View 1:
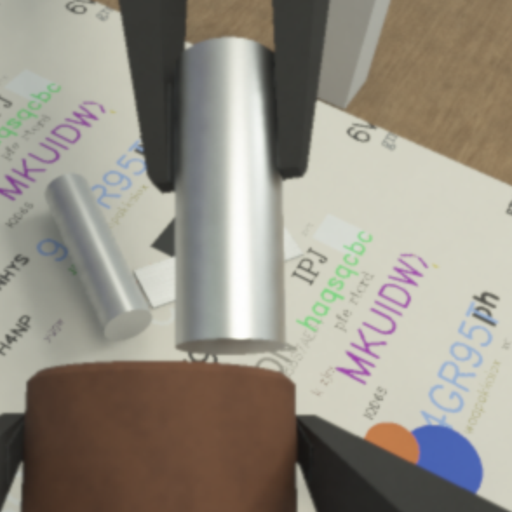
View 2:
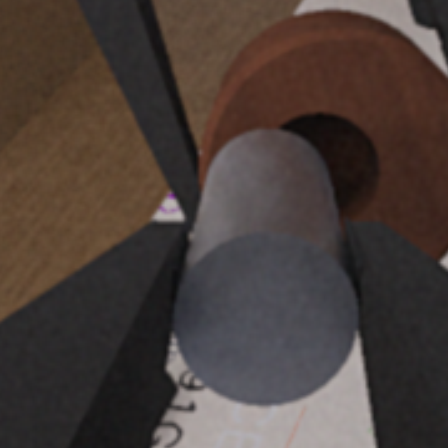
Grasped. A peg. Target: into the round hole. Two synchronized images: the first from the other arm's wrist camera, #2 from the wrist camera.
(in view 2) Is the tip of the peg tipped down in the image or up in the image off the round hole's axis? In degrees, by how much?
0.4° down
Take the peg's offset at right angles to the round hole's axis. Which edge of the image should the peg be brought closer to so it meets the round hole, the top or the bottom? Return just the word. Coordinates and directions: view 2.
top
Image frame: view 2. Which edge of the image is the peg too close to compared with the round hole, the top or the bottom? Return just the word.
bottom
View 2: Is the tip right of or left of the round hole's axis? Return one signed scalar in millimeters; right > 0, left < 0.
-9
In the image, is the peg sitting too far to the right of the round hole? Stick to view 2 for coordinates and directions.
No
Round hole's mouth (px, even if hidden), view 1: (183, 377)
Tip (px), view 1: (230, 347)
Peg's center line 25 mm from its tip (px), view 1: (229, 224)
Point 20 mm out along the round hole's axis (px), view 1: (185, 277)
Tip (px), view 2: (268, 189)
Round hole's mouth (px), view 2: (318, 172)
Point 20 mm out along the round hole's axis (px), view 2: (323, 204)
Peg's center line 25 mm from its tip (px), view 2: (267, 233)
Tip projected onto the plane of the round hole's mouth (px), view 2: (268, 181)
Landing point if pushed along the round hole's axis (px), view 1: (230, 376)
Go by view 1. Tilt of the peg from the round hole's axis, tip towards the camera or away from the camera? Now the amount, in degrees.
0.2° away
